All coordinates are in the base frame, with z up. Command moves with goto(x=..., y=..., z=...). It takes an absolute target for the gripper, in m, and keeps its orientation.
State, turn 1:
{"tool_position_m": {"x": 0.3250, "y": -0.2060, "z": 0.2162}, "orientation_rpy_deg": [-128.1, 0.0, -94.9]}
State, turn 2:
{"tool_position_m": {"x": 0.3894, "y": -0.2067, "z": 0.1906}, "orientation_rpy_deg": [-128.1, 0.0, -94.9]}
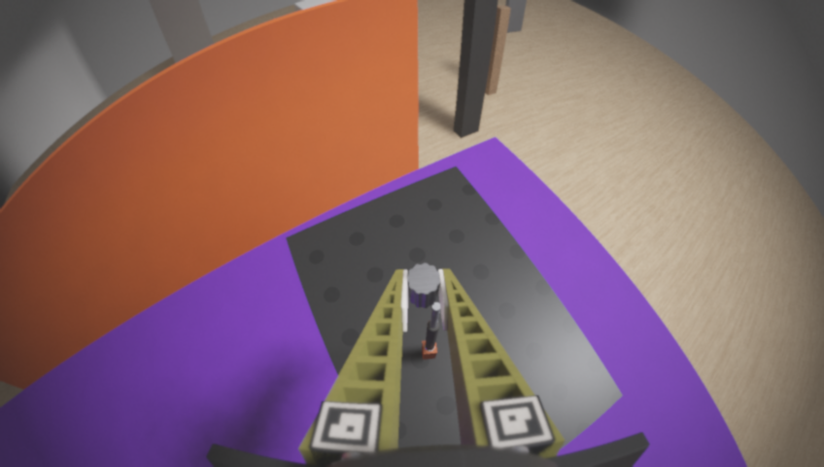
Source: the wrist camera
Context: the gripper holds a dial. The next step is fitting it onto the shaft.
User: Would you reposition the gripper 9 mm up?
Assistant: goto(x=0.3894, y=-0.2067, z=0.1996)
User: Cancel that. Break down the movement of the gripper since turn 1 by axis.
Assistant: {"x": 0.0644, "y": -0.0007, "z": -0.0256}
